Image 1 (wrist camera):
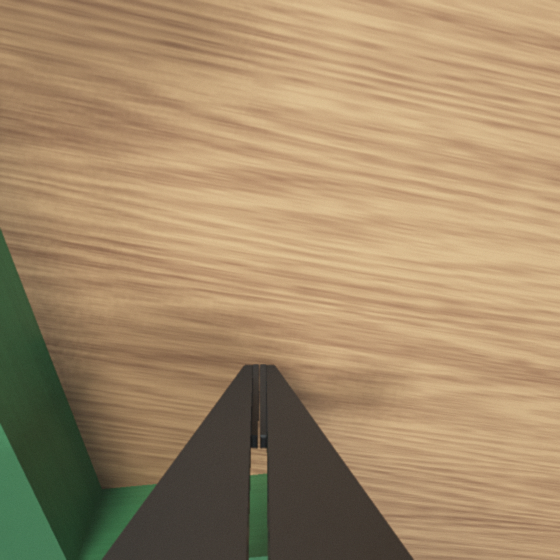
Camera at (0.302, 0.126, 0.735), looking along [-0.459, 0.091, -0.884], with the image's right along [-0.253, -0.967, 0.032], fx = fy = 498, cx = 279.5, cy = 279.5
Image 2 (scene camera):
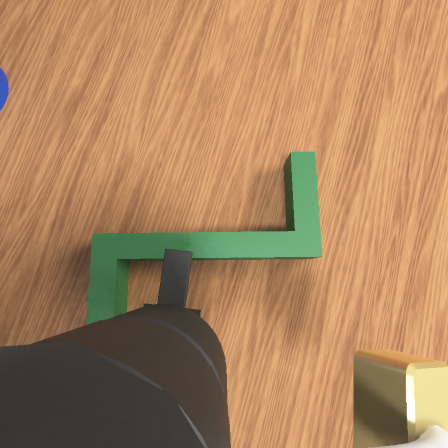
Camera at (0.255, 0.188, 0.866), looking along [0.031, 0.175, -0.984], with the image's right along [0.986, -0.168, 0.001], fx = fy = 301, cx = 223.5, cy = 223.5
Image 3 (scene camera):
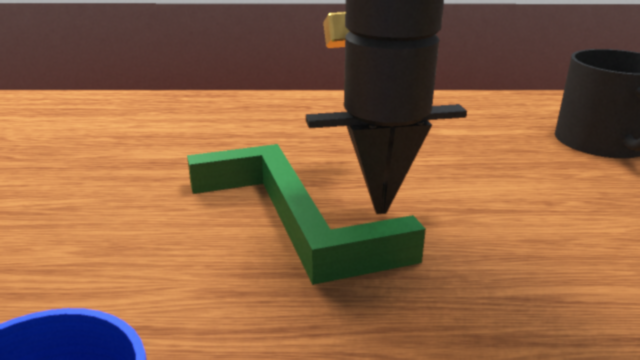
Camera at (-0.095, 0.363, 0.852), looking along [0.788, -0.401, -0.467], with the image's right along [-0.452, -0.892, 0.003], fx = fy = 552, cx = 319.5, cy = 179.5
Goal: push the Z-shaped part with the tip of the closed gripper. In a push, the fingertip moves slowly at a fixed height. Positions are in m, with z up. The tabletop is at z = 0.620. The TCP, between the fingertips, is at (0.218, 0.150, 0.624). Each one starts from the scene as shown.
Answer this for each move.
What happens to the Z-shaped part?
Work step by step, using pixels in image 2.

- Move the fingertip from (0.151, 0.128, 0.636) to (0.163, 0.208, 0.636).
Center of mass: (207, 246)
Path: (92, 388) to (99, 272)
Looking along the push, its line passes 0.082 m left of the center of mass.
Pushing on the left turns it clockwise.
Answer: It slides, and turns clockwise by about 20° (seen from above).

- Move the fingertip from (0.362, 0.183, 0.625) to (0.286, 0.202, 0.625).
Center of mass: (207, 246)
Path: (356, 261) to (258, 254)
Looking along the push, its line passes 0.002 m left of the center of mass.
That leaves almost no lever to turn it.
Answer: It slides along with almost no turn.

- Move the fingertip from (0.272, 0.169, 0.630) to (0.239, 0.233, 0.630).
Center of mass: (207, 246)
Path: (249, 299) to (193, 225)
Looking along the push, its line passes 0.002 m right of the center of mass.
The fingertip meets that side 37° from head-on, so it slides along it, and the force ends up right of the center of mass.
That turns it counterclockwise.
Answer: It slides, and turns counterclockwise by about 15° (seen from above).

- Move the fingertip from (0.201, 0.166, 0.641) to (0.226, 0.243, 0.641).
Center of mass: (207, 246)
Path: (153, 322) to (173, 212)
Looking along the push, its line passes 0.030 m left of the center of mass.
Pushing on the left turns it clockwise.
Answer: It slides, and turns clockwise by about 20° (seen from above).

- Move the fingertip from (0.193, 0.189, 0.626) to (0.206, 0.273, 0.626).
Center of mass: (207, 246)
Path: (144, 291) to (147, 186)
Looking along the push, its line passes 0.050 m left of the center of mass.
Pushing on the left turns it clockwise.
Answer: It slides, and turns clockwise by about 35° (seen from above).

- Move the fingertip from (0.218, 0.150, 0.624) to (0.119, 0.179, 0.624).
Center of mass: (207, 246)
Path: (184, 336) to (51, 320)
Looking along the push, its line passes 0.069 m left of the center of mass.
Pushing on the left turns it clockwise.
Answer: It slides, and turns clockwise by about 20° (seen from above).
